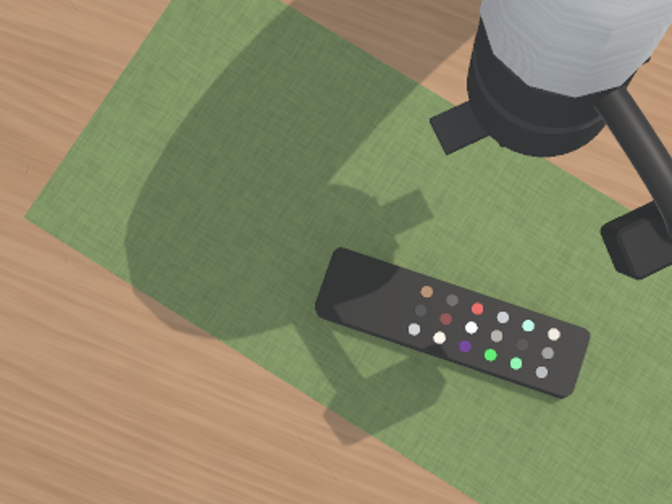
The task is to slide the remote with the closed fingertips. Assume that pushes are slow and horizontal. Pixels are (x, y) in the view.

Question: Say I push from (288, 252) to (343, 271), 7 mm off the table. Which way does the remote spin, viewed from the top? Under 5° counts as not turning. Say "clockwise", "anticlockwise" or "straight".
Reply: straight
